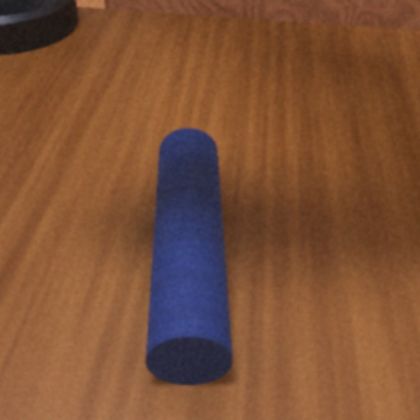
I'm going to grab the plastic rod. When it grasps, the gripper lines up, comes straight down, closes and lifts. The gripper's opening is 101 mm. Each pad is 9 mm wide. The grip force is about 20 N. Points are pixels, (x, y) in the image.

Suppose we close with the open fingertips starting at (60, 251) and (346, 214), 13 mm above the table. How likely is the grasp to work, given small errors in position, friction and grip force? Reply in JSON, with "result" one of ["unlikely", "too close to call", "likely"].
{"result": "too close to call"}
